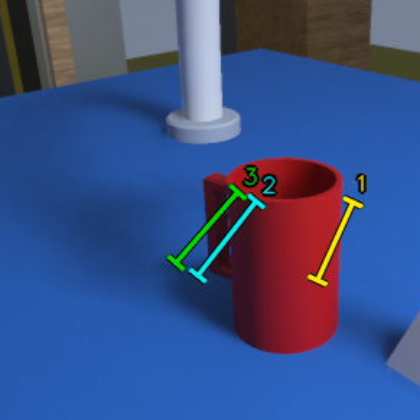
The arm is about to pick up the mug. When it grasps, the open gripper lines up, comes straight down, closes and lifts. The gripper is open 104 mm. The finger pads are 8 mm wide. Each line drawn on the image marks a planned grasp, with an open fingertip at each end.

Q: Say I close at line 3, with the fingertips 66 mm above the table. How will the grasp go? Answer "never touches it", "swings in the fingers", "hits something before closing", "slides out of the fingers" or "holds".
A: holds
